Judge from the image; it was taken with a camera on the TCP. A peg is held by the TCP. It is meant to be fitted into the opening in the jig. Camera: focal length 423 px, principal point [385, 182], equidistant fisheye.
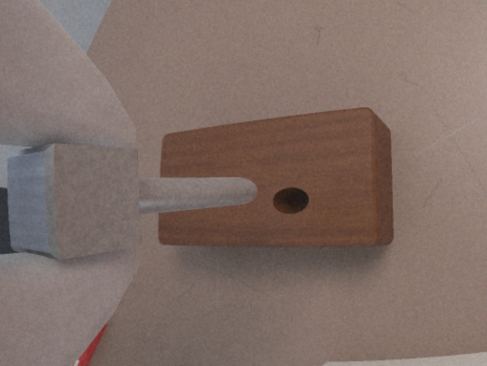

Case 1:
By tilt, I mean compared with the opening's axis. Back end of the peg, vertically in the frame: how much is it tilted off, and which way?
8°, down

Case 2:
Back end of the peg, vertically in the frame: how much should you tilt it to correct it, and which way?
8°, up
